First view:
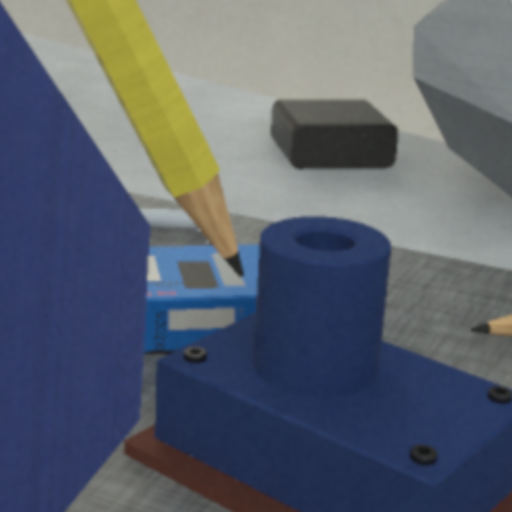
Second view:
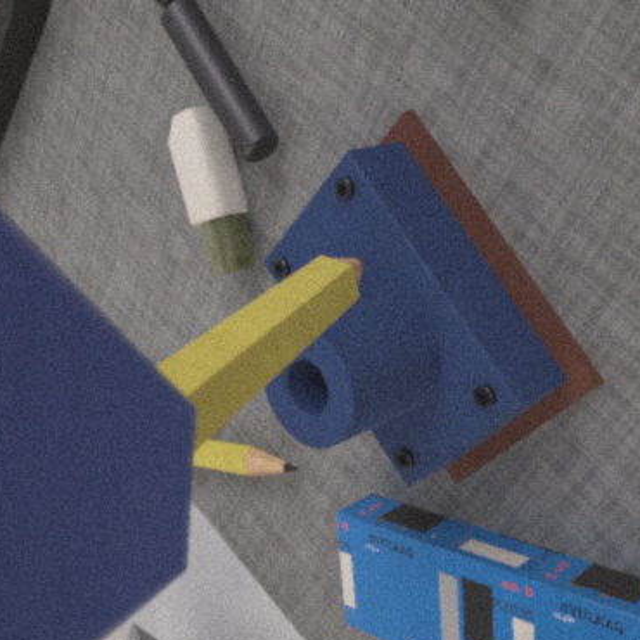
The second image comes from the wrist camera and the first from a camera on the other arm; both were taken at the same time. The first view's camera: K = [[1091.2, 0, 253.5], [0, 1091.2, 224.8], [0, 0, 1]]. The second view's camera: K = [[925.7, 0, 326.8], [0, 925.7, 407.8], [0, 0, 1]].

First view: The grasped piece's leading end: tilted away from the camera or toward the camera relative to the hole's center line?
Away
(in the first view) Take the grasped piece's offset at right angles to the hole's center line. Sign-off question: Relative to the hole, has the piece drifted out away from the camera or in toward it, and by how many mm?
In toward the camera, 32.0 mm
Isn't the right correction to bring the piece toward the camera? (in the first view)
No
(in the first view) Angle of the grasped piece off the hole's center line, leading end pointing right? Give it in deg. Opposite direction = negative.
26
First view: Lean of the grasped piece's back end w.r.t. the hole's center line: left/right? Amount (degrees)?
26° left
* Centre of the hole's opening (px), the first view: (325, 238)
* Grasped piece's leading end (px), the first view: (241, 275)
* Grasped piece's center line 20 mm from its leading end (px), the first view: (189, 172)
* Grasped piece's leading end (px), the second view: (360, 261)
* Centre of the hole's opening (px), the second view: (304, 388)
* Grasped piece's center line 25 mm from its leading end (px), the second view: (317, 296)
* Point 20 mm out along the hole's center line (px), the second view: (227, 419)
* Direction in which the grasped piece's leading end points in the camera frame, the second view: [0.28, -0.34, 0.90]
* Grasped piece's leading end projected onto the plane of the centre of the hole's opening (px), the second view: (379, 256)
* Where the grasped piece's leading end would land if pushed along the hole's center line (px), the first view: (240, 302)
